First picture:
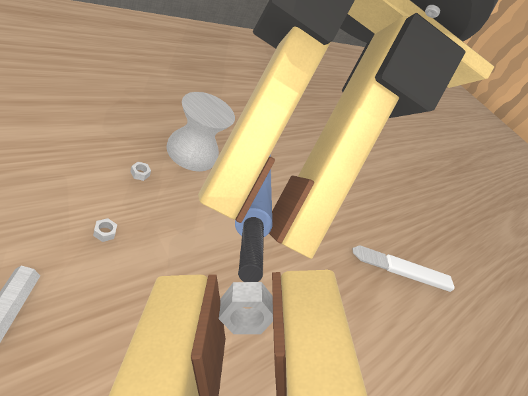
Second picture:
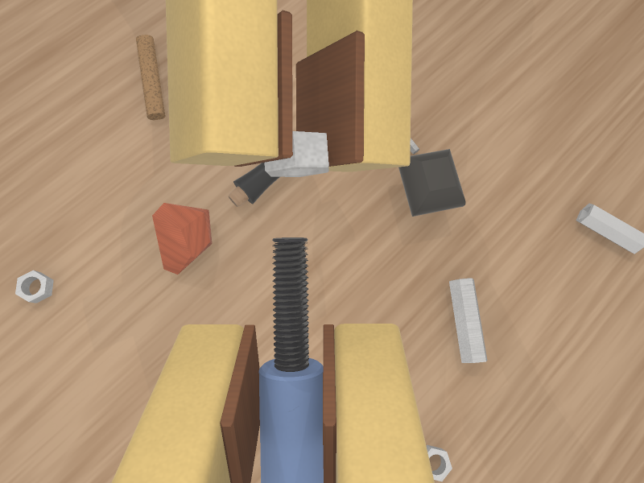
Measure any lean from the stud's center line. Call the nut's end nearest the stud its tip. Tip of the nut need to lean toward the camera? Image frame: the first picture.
No
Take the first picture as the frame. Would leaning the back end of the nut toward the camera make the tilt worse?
No
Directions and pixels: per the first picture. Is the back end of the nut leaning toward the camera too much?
No
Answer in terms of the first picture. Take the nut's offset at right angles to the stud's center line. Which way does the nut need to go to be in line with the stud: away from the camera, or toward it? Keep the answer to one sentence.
It needs to go away from the camera.
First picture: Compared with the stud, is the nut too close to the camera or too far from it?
Too close
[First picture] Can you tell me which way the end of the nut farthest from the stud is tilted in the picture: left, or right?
Right
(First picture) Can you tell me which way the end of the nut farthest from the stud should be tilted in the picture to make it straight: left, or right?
Left
